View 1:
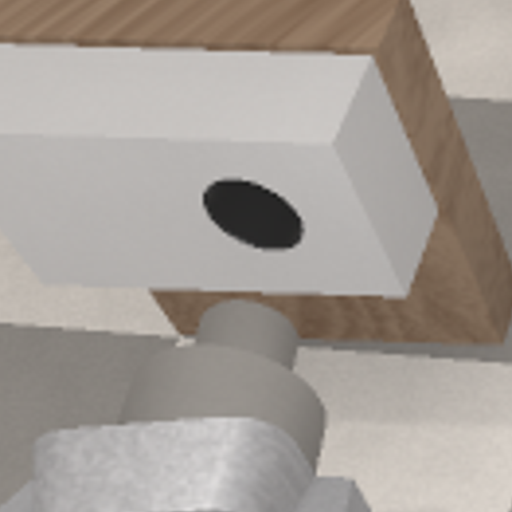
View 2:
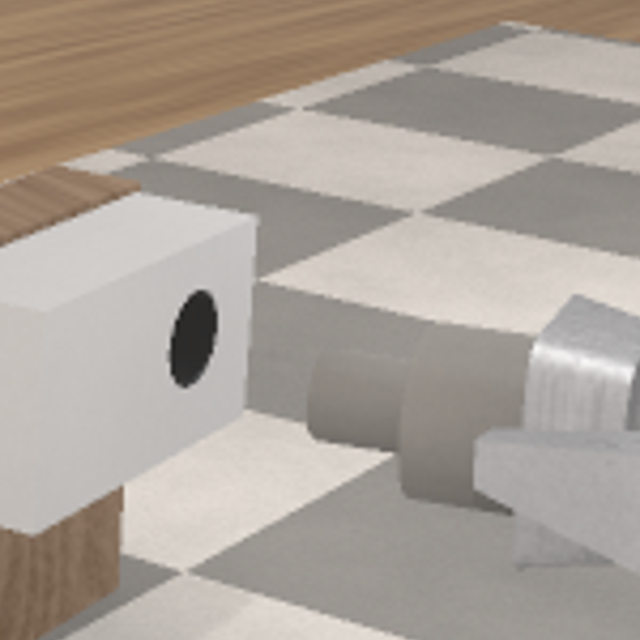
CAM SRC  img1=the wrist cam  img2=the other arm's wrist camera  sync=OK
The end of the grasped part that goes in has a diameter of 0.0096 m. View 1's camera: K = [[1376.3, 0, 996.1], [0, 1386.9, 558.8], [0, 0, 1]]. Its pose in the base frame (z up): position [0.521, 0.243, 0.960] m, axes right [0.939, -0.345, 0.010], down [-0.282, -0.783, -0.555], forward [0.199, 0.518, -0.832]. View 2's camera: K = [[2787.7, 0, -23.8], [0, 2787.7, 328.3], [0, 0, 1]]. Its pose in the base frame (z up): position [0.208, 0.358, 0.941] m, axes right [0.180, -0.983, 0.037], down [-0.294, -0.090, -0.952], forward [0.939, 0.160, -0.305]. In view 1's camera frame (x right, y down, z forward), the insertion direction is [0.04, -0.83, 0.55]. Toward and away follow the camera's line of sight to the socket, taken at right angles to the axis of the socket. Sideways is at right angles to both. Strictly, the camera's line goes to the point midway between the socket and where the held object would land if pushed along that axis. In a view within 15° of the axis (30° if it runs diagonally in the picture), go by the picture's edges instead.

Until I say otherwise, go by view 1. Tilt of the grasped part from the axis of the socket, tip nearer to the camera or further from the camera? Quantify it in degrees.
Further, 6 degrees
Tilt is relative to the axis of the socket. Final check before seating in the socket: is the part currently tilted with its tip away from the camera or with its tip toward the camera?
It is tilted with its tip 6° away from the camera.
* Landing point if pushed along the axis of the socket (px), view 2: [203, 367]
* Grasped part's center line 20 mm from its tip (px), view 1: [212, 474]
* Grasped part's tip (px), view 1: [251, 330]
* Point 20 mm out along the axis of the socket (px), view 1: [189, 349]
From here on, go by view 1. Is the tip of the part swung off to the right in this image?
No.
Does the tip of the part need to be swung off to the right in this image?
Yes.
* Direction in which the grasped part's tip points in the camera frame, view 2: [-0.91, -0.14, 0.38]
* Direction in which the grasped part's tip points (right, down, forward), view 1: [-0.11, -0.82, 0.57]
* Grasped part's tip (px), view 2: [320, 394]
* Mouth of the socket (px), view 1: [253, 215]
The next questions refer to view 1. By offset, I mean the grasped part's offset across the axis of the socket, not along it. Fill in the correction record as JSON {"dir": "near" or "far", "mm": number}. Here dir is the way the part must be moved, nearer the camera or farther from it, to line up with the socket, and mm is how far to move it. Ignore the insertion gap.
{"dir": "near", "mm": 1.5}
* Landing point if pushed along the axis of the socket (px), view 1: [290, 242]
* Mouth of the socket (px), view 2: [193, 338]
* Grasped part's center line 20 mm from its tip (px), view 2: [512, 423]
